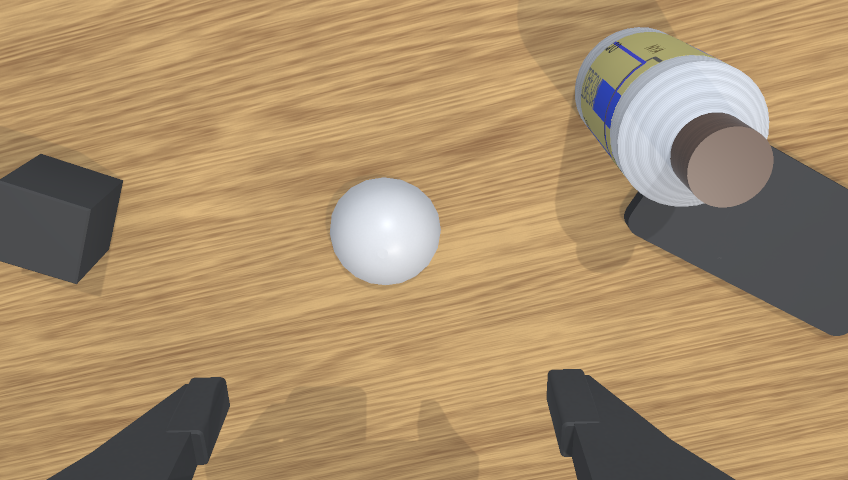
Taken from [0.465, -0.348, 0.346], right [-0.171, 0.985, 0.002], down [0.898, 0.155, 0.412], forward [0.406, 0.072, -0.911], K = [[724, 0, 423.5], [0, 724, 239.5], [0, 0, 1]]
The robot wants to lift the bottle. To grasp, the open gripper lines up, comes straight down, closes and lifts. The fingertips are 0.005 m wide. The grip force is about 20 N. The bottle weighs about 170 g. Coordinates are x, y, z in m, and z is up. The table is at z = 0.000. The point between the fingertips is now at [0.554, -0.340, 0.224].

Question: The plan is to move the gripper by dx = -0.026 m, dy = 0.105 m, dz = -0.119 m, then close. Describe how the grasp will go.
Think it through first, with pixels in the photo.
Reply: Open fingertips: [617, 167] and [803, 163]
Their height above the table: 0.105 m
Way in: clear.
The fingers overlap it by 0.015 m from their tips.
Width at the pads: 0.027 m
Once gripped, the pads press on it about 5° from head-on.
Weight: about 170 g
Center of mass: [665, 114], 0.004 m horizontally from the middle of where it's gripped
The pads can hold that.
Answer: It's held firmly, and lifts cleanly.

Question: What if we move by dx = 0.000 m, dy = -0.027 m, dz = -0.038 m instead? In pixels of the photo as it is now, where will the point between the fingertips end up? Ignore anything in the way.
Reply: [286, 282]

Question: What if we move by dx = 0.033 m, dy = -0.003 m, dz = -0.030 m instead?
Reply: [360, 420]
